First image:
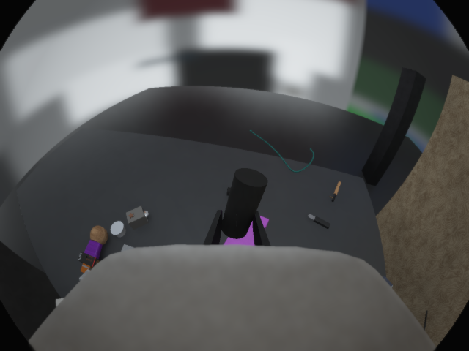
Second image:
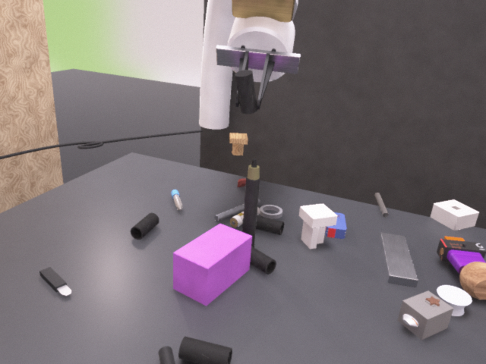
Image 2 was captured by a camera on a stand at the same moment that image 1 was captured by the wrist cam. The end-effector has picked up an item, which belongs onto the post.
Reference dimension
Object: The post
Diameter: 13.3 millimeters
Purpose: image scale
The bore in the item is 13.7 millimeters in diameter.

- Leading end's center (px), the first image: [234, 228]
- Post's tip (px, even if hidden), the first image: [222, 260]
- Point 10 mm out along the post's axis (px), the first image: [222, 257]
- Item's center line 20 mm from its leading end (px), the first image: [241, 206]
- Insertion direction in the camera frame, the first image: [-0.03, 0.73, 0.68]
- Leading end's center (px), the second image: [249, 110]
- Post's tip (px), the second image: [254, 159]
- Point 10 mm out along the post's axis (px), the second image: [255, 150]
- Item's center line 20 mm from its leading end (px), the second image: [246, 92]
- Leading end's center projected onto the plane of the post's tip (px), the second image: [245, 159]
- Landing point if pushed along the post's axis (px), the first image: [232, 255]

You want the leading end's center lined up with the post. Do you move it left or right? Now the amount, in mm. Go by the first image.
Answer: 9 mm left

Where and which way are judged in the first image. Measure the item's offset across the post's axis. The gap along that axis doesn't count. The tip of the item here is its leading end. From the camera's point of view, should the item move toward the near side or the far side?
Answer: Toward the near side.

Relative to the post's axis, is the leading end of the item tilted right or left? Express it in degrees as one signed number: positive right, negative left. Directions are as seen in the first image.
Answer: -12

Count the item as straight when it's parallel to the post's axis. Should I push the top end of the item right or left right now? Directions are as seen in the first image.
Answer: Left

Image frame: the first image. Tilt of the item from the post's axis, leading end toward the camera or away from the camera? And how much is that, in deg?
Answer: 12° toward

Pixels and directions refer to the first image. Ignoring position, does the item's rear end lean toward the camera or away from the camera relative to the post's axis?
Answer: Away
